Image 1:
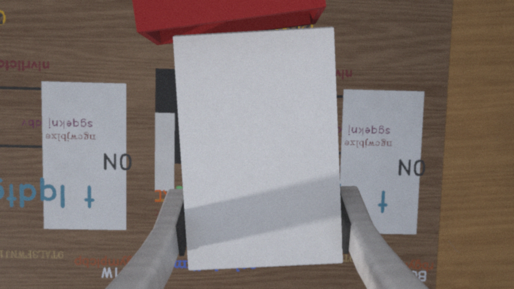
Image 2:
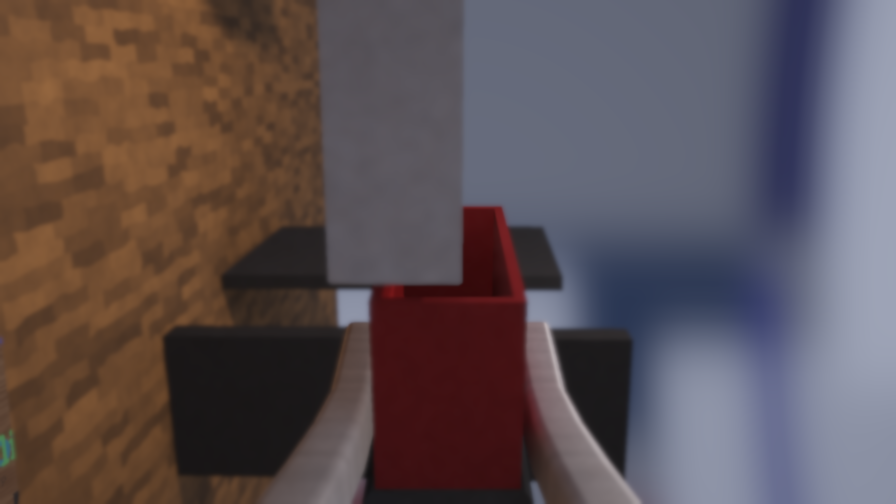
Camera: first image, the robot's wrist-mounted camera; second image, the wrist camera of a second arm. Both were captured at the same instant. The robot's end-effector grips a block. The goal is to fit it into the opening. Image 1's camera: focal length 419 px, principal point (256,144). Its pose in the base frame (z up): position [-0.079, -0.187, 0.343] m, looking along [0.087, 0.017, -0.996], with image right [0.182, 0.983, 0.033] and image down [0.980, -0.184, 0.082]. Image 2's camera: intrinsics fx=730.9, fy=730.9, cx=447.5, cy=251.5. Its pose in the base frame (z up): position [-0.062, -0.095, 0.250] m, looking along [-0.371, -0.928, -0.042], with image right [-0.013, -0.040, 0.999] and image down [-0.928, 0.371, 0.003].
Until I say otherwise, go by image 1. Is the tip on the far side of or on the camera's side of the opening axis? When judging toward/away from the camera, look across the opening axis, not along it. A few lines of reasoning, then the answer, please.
Image 1: tip at (253,36), opening at (233,27)
Image 2: tip at (405,243), opening at (448,244)
Let g be the gap along the axis, d the offset away from image 1's camera, and s the offset to the right in image 1
s ≈ 4.3 mm
In image 1 it looks 2.5 mm out along the axis: 0.98 g + 0.2 d = 2.5
In image 2 it looks -5.4 mm across the axis (right is positive): -1.0 d - 0.02 s = -5.4
Solving: g = 1.5 mm, d = 5.3 mm
Final answer: far side
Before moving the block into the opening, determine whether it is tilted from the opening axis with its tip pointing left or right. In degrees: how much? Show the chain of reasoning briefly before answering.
Tip at (253,36)
50 mm back along its center line: (264,240)
If it were straight, that would be at (279,239)
The difference has a component of 15.5 px left
At about 4.02 px/mm, that's 15.5 / 4.02 = 3.9 mm
Its rear end leans asin(3.9 / 50) = 4° that way, so its tip points right
Final answer: right, 4 deg
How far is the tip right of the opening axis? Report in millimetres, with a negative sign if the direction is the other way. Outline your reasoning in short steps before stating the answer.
Tip at (253,36), opening at (233,27)
Gap along the axis ≈ 1.5 mm
Pushed straight in, it lands at (252,30)
Its miss has a component of 18.5 px right
Scale that way ≈ 4.29 px/mm
Offset = 18.5 / 4.29 = 4.3 mm
Final answer: +4.3
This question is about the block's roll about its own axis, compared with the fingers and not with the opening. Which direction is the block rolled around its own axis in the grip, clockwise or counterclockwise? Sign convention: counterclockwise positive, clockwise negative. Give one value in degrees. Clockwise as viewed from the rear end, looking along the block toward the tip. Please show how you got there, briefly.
Across its tip, its midline runs from (178,40) to (328,32)
Square in the fingers, that would run from (178,40) to (328,32)
So it's rolled about 0°
Final answer: 0
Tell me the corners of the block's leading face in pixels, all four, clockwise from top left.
(172,35), (333,26), (324,37), (184,45)
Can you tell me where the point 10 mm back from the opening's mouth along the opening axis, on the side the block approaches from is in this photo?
(239,71)
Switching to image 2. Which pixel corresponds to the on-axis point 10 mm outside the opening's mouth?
(448,171)
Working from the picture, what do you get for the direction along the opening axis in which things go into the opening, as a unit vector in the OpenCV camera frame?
[0.00, 0.95, 0.32]
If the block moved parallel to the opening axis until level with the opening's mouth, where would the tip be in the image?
(405,255)
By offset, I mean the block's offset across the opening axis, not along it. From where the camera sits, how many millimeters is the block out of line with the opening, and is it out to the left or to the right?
5.6 mm, to the left
